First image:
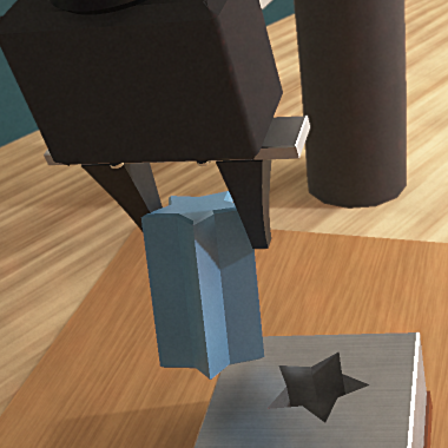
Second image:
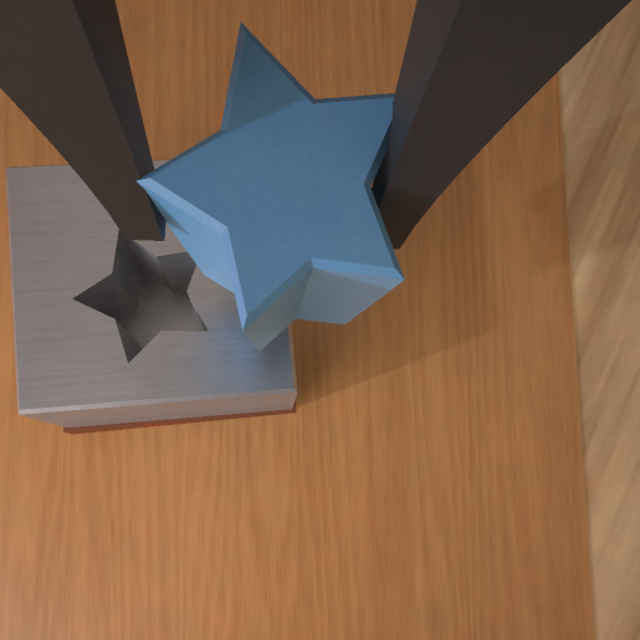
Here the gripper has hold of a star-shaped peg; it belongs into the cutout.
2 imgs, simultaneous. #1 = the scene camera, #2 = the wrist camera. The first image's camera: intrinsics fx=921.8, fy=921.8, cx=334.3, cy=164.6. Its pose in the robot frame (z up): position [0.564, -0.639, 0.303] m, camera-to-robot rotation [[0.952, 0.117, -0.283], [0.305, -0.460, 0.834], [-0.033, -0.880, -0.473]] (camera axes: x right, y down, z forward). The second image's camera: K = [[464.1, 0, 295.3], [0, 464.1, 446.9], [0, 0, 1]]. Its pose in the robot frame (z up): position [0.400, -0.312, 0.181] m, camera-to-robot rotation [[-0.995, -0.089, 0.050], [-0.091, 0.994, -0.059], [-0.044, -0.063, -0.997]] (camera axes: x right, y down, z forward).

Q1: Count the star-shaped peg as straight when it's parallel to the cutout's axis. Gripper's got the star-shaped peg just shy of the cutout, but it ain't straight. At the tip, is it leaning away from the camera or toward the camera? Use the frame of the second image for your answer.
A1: Away
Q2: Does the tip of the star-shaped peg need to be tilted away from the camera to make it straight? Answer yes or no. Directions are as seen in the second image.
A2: no
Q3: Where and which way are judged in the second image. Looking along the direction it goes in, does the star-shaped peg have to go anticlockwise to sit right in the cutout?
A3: Yes
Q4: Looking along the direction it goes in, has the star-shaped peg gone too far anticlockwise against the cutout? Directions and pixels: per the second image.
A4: No
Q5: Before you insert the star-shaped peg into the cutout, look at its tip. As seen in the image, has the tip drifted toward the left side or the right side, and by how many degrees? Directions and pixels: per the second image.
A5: The right side, 4.5 degrees
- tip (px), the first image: (213, 356)
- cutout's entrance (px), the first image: (315, 385)
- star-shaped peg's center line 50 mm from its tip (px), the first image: (201, 244)
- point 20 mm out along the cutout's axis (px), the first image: (308, 348)
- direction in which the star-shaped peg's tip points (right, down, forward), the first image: [0.07, 0.96, 0.26]
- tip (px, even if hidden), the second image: (283, 277)
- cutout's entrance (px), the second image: (146, 293)
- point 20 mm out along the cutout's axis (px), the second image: (126, 264)
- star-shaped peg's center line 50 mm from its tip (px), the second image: (286, 220)
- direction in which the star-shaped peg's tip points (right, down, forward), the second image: [-0.04, -0.15, 0.99]
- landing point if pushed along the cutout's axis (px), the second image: (281, 295)
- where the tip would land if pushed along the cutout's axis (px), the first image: (219, 381)
